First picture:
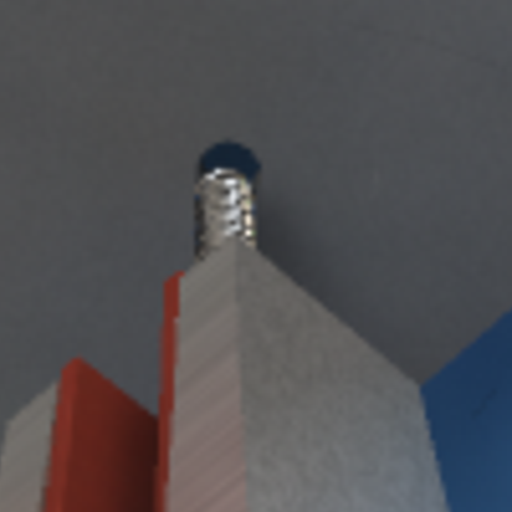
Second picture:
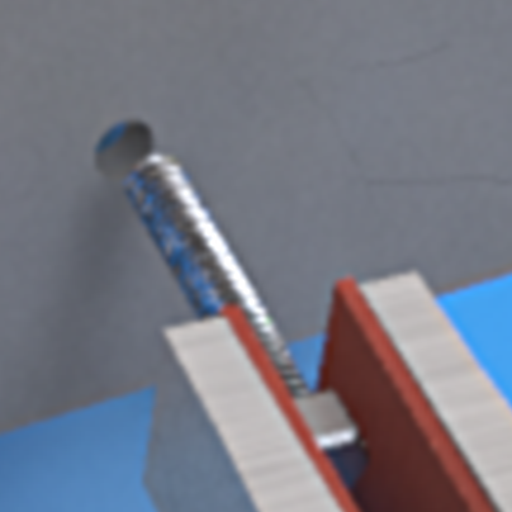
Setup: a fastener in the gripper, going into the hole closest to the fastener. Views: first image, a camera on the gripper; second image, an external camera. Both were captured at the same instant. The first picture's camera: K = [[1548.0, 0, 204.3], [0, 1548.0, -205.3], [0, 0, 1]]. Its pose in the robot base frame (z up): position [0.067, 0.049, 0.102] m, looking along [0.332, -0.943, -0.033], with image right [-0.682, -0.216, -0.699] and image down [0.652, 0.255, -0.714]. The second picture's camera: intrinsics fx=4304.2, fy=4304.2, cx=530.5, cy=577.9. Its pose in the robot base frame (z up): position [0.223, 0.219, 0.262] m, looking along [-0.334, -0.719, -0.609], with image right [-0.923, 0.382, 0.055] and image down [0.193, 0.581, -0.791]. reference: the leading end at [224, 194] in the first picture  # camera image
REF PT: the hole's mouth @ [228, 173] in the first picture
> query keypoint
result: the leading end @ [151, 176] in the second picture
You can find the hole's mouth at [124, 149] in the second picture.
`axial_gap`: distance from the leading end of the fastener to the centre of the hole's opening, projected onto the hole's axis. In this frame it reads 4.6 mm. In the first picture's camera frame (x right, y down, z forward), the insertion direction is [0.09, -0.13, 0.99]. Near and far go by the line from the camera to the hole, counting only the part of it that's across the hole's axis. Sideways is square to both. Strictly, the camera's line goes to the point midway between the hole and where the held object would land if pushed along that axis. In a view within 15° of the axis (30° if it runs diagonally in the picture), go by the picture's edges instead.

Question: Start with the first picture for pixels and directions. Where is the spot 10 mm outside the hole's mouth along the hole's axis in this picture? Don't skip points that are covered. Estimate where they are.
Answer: [219, 221]
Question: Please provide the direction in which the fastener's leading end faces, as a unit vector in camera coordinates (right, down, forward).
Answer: [0.00, -0.35, 0.94]
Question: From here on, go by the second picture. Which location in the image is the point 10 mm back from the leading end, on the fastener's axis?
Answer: [200, 260]
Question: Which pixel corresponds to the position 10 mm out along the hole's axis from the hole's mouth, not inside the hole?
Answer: [184, 208]
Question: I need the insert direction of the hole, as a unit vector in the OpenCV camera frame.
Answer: [-0.54, -0.54, 0.65]
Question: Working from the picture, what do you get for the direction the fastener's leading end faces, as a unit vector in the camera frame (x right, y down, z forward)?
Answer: [-0.44, -0.72, 0.54]
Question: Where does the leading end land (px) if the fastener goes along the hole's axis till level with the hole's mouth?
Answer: [124, 149]
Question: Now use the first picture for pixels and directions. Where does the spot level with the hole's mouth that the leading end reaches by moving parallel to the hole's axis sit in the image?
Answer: [228, 172]
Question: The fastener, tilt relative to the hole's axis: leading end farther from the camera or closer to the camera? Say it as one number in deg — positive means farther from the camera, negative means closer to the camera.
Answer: -12
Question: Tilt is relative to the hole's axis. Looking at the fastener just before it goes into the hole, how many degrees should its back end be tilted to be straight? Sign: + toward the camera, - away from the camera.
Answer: +12°
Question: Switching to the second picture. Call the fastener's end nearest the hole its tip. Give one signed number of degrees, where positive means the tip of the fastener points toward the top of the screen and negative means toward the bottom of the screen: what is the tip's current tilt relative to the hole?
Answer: 12
